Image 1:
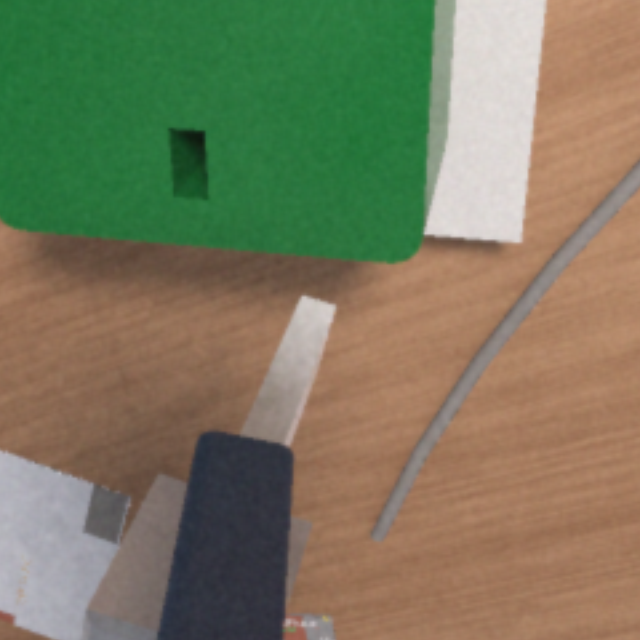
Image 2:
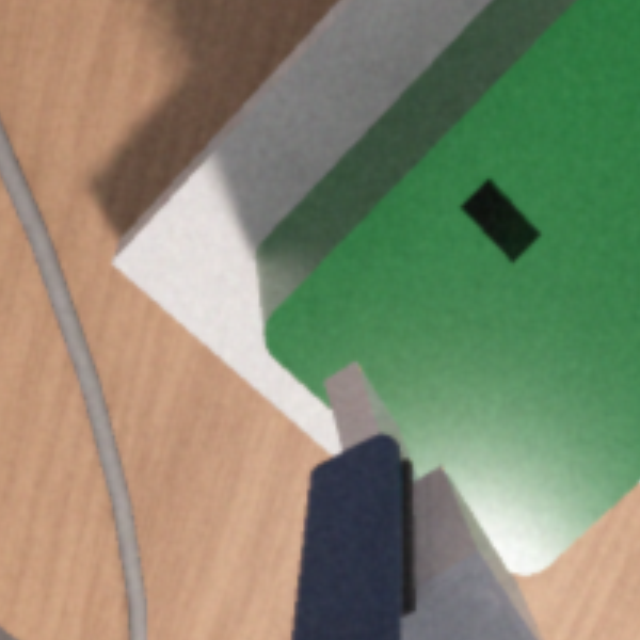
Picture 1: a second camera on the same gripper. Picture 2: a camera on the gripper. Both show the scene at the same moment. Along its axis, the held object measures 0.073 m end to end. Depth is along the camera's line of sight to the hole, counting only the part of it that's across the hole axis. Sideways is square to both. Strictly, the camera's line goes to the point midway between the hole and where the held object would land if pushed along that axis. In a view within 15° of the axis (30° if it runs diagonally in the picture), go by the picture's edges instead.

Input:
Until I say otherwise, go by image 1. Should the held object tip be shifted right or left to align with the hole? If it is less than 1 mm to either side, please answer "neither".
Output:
Left
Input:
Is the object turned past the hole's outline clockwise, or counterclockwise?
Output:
clockwise
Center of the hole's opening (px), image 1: (189, 164)
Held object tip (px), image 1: (309, 334)
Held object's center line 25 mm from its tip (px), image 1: (273, 423)
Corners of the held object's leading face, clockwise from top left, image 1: (302, 295), (336, 305), (317, 371), (284, 361)
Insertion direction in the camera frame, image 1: [0.18, -0.47, 0.86]
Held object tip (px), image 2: (362, 404)
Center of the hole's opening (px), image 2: (501, 221)
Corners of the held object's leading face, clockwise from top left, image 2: (324, 380), (355, 361), (399, 427), (368, 446)
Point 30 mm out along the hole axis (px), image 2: (539, 261)
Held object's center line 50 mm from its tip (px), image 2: (411, 558)
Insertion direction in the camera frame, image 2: [-0.16, -0.45, 0.88]
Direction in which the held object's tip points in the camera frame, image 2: [-0.17, -0.46, 0.87]
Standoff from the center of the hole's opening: 45.0 mm
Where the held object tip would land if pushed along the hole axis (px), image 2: (336, 319)
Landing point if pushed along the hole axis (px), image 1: (355, 218)
